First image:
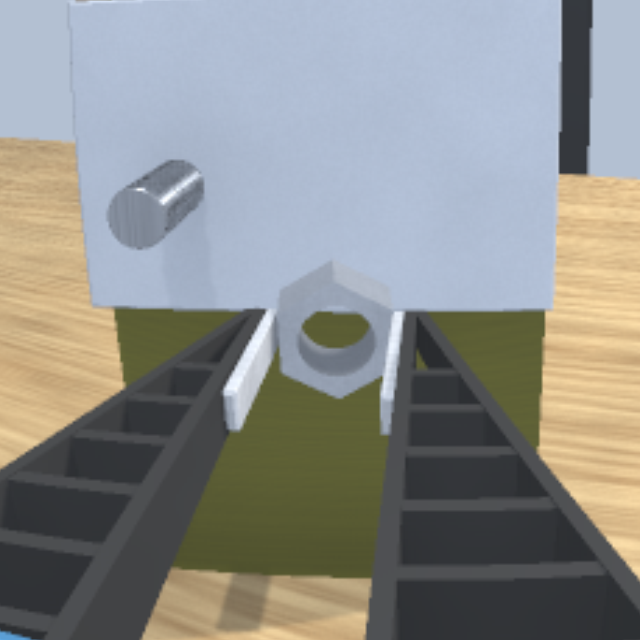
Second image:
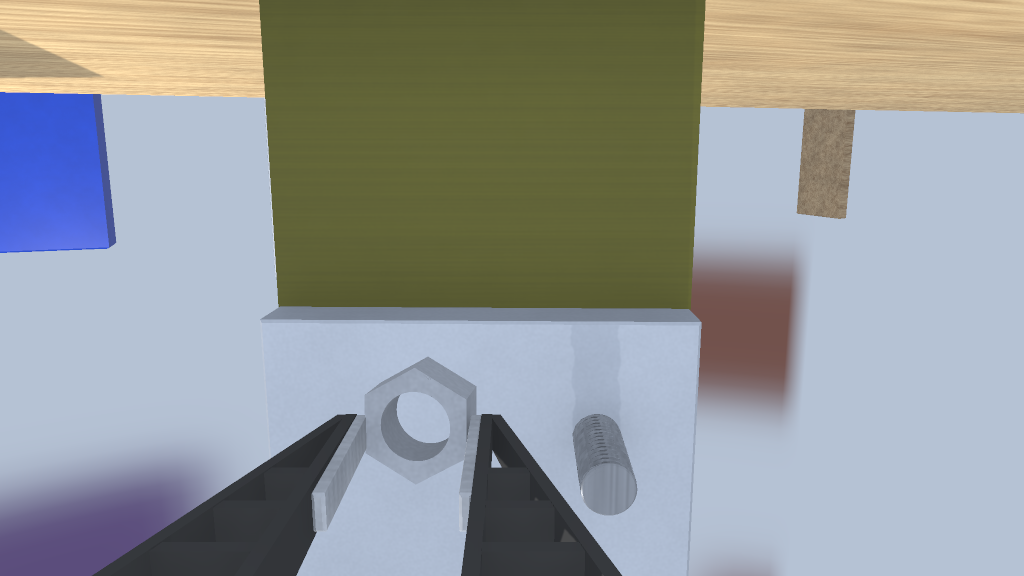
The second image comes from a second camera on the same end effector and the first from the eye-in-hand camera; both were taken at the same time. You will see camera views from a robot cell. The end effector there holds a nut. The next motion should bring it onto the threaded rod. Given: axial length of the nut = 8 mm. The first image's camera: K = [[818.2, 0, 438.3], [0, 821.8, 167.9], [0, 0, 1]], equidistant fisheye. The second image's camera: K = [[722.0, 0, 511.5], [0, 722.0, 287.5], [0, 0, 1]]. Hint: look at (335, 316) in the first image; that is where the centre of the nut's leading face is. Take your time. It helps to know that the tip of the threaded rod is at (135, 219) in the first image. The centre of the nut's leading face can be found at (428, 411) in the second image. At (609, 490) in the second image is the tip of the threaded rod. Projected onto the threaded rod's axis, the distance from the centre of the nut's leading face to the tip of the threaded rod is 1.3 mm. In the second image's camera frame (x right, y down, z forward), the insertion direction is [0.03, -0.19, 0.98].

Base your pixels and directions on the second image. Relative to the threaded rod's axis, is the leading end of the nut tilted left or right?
Right
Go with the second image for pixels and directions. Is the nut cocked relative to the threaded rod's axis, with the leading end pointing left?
No
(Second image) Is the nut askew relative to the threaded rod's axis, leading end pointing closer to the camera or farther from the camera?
Farther
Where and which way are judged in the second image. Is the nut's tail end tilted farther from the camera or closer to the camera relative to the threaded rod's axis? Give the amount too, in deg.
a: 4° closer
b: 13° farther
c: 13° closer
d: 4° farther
a
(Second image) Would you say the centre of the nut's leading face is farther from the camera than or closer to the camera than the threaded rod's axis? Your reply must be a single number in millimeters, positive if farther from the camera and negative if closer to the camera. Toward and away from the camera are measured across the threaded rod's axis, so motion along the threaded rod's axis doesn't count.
-13.5
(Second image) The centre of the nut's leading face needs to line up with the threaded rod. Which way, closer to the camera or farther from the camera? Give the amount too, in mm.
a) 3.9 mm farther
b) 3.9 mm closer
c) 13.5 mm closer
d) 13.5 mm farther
d
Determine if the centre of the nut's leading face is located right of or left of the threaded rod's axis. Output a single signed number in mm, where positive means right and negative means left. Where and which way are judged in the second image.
-30.6
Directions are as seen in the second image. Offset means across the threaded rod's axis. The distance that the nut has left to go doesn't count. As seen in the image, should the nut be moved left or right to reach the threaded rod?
Right
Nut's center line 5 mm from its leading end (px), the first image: (336, 331)
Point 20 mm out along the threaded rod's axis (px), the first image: (86, 258)
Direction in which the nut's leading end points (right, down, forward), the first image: [-0.13, -0.27, 0.95]
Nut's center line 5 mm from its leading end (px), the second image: (421, 420)
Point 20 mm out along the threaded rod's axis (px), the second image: (624, 555)
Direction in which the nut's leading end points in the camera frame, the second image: [0.13, -0.11, 0.98]
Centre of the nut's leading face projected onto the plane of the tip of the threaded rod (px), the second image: (429, 408)
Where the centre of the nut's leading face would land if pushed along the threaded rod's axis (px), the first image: (336, 312)
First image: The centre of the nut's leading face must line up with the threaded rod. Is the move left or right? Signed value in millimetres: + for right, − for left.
-30.2
